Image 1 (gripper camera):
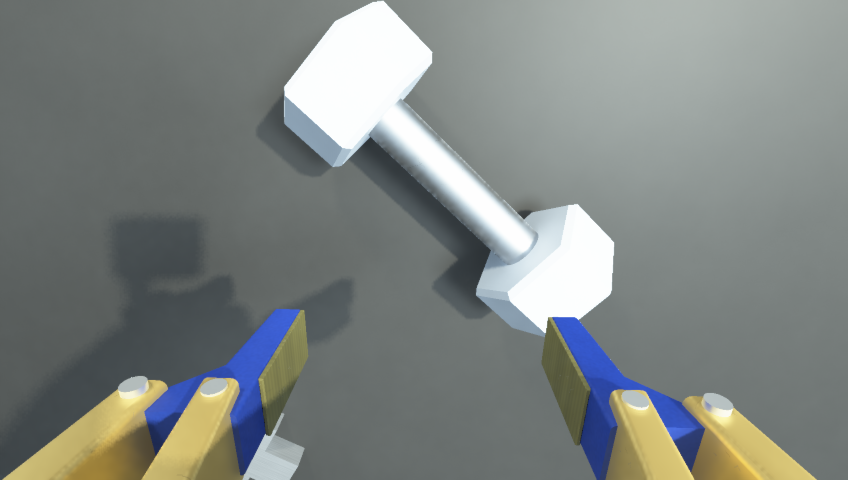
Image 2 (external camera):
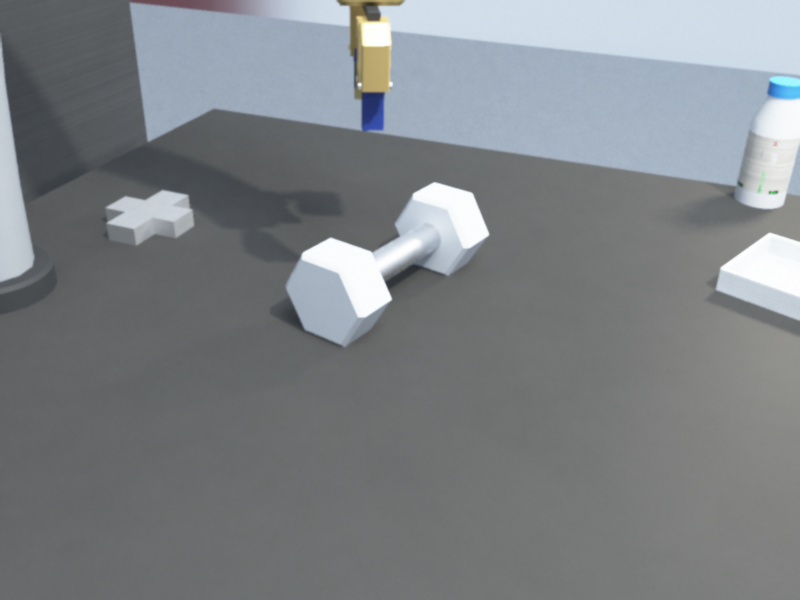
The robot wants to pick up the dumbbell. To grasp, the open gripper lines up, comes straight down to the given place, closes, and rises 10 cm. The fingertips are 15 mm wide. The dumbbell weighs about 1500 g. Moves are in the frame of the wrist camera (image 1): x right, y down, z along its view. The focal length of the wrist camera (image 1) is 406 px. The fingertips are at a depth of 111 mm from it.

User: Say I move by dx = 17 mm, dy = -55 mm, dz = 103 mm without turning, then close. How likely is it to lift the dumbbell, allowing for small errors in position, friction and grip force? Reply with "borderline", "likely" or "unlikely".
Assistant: unlikely

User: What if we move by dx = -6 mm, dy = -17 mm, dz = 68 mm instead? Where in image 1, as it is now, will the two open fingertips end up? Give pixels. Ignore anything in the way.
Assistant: (338, 260) and (485, 264)

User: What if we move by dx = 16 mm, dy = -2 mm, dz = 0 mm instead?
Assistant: (366, 325) and (604, 332)

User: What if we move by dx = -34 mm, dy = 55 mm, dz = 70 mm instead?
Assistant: (275, 421) and (421, 425)

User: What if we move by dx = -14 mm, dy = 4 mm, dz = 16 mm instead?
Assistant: (277, 336) and (485, 342)

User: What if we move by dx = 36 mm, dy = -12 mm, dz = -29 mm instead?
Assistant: (443, 307) and (767, 316)

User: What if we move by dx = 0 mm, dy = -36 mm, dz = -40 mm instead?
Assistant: (241, 182) and (612, 192)

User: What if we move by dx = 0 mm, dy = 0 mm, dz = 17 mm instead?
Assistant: (322, 320) and (527, 326)
